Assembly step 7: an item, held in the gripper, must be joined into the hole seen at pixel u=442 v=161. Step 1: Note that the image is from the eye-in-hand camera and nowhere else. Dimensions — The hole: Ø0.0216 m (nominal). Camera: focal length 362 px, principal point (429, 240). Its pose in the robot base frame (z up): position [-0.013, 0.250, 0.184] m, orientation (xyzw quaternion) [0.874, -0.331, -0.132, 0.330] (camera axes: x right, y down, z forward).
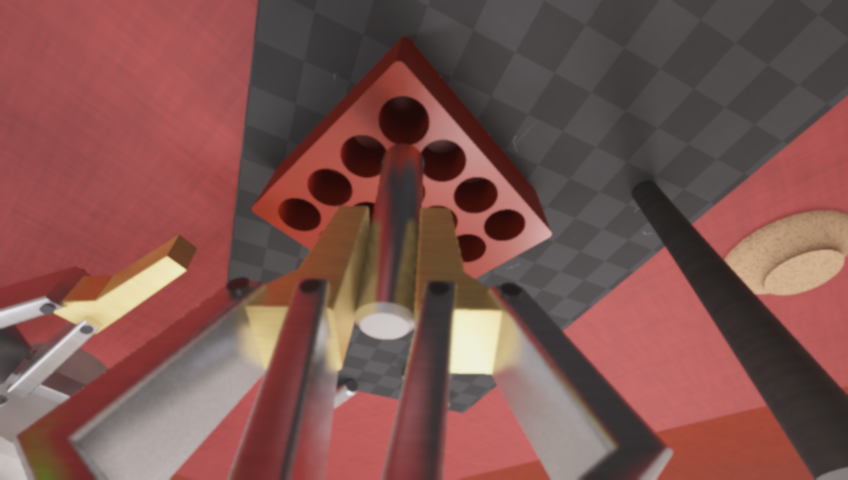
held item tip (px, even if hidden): (403, 159)
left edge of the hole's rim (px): (418, 160)
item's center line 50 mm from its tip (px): (393, 246)
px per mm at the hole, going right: 2.2
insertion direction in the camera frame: [0.01, -0.66, 0.75]
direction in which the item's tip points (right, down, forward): [0.02, -0.72, 0.70]
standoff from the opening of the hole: 10.6 mm
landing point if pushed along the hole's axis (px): (405, 147)
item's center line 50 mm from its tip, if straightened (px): (393, 237)
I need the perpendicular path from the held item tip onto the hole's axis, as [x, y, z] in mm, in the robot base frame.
[7.5, -16.3, 0.0]
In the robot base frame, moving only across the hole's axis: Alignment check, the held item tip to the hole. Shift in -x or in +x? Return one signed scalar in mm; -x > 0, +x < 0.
-7.5
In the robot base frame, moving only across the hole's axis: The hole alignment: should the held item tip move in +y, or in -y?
-y
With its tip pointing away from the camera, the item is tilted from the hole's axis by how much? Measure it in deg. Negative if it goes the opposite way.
-4
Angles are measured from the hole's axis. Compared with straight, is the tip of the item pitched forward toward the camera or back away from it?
The tip is pitched forward toward the camera.
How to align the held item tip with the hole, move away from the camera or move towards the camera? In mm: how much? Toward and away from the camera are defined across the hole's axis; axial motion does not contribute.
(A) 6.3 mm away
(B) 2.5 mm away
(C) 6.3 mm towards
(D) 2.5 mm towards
A
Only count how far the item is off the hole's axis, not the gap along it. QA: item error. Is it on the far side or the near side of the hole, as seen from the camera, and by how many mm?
Near side, 6.3 mm
